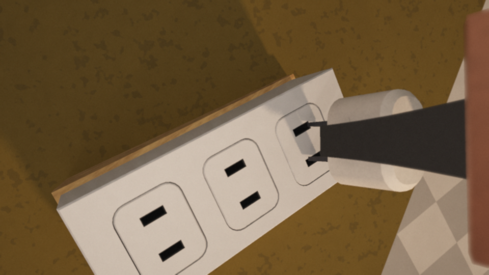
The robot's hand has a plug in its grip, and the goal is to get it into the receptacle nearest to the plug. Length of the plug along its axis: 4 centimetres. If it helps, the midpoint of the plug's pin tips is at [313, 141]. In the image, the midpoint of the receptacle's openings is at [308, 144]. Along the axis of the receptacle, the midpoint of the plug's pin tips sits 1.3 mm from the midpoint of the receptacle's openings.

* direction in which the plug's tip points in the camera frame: [-0.50, 0.02, 0.87]
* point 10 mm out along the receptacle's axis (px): [325, 144]
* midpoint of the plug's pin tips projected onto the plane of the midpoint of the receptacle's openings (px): [311, 141]
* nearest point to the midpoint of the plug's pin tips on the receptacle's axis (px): [310, 144]

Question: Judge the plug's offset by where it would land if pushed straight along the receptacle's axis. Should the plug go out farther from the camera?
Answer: No

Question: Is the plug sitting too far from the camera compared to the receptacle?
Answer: Yes

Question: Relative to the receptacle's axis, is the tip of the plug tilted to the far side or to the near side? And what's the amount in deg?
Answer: near side, 4°

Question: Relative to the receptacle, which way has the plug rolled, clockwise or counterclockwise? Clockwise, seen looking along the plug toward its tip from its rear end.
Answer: clockwise

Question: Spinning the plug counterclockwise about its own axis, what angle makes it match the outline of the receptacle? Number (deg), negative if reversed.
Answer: 26
